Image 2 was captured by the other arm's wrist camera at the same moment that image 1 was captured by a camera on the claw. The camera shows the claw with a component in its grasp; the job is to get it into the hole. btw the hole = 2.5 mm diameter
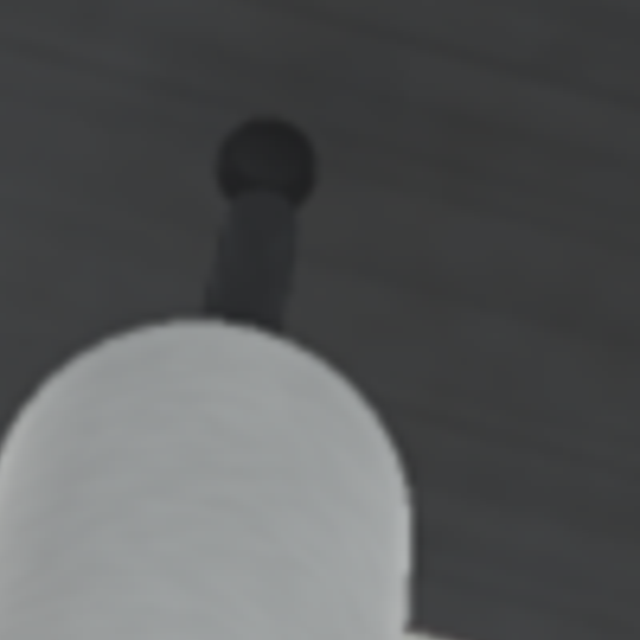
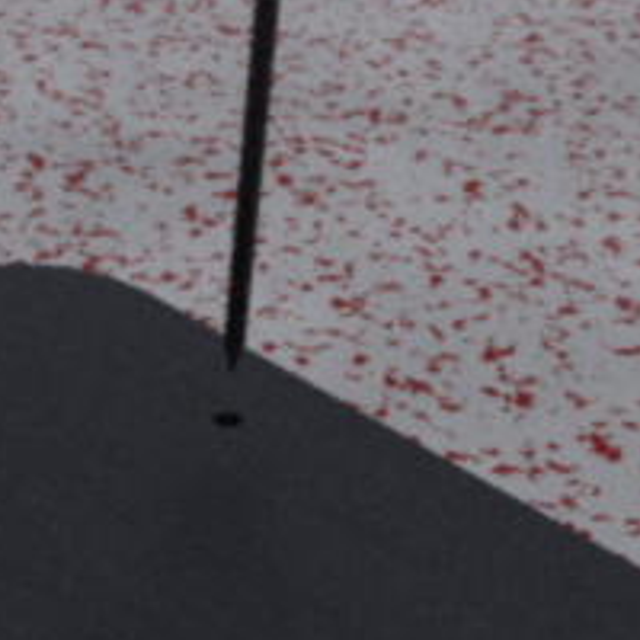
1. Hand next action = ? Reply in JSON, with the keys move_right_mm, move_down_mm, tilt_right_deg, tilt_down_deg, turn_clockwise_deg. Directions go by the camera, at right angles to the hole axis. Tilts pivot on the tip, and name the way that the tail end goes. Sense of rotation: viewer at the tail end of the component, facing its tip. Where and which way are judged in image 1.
{"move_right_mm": -0.1, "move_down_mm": -0.1, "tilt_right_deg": 0, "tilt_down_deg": 0, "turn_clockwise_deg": 0}
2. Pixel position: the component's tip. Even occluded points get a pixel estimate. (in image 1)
x=265, y=206
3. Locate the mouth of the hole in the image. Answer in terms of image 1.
x=266, y=168
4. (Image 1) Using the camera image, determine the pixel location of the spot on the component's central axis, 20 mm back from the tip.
x=227, y=388
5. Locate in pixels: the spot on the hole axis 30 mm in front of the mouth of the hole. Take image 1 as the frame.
x=208, y=452
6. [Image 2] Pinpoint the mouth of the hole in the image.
x=227, y=419
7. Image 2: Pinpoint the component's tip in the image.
x=231, y=371
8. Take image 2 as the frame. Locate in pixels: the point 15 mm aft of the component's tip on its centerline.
x=248, y=194
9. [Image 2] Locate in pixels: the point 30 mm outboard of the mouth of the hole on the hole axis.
x=264, y=51
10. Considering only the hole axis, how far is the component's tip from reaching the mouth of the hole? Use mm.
4 mm
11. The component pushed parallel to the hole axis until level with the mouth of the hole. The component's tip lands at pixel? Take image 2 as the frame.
x=226, y=418
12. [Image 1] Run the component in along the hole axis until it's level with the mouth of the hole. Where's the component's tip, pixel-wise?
x=272, y=172
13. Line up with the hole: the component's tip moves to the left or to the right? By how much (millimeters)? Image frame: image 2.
0 mm
